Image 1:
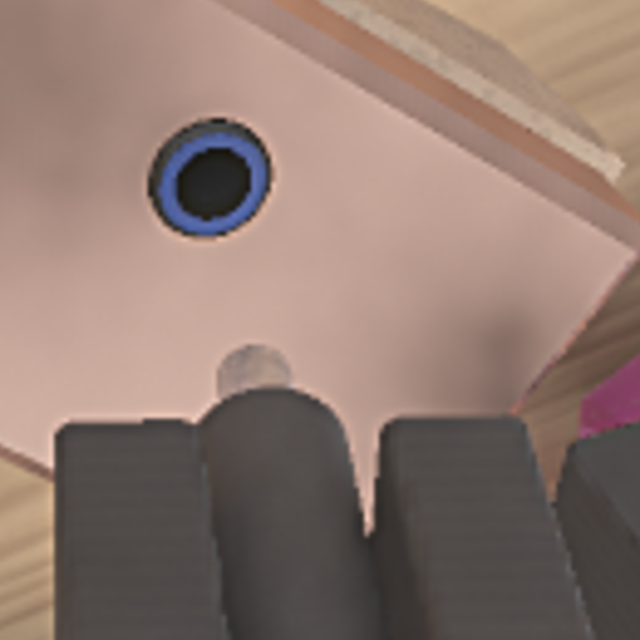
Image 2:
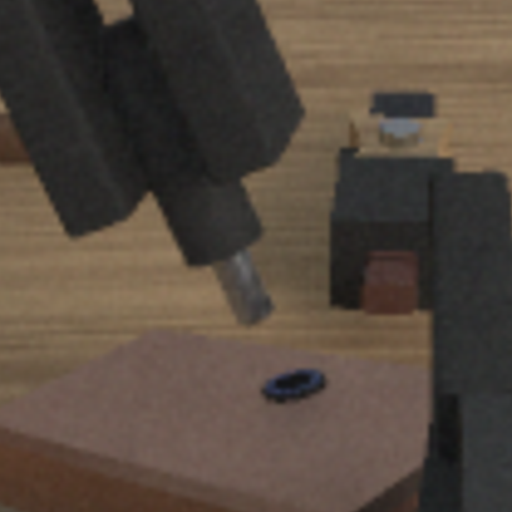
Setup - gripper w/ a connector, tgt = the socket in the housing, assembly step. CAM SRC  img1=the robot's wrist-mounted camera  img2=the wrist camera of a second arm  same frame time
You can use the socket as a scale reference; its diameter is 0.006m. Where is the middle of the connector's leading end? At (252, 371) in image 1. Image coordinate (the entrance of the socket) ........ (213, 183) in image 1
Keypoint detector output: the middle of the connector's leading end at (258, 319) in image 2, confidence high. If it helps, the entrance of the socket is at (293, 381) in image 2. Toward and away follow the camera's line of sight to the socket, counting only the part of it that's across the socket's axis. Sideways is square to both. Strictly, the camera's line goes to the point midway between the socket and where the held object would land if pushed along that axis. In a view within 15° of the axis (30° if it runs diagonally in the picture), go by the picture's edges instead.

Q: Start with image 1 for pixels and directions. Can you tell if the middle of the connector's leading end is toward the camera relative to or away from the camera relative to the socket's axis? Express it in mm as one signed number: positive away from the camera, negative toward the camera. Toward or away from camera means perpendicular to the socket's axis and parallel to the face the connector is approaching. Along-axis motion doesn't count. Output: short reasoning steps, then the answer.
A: Image 1: leading end at (252, 371), socket at (213, 183)
Image 2: leading end at (258, 319), socket at (293, 381)
Let g be the gap along the axis, d the offset away from image 1's camera, and s the offset to the right in image 1
s ≈ -4.5 mm
In image 1 it looks 12.9 mm out along the axis: 0.49 g + 0.87 d + 0.02 s = 12.9
In image 2 it looks 9.3 mm out along the axis: 0.93 g - 0.35 d + 0.08 s = 9.3
Solving: g = 13.2 mm, d = 7.5 mm
=> 7.5

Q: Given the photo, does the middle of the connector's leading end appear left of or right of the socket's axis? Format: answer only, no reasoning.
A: left
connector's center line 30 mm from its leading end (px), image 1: (294, 623)
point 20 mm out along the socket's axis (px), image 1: (288, 305)
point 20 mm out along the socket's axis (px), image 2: (261, 250)
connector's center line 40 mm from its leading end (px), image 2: (134, 48)
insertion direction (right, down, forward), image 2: [0.19, 0.93, 0.30]
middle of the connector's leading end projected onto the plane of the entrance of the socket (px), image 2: (279, 407)
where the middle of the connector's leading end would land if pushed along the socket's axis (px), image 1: (206, 289)

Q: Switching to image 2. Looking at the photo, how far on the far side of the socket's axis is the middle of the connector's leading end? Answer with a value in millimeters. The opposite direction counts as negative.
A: -8.4

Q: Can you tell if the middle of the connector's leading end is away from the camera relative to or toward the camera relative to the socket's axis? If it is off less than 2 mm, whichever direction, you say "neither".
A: toward
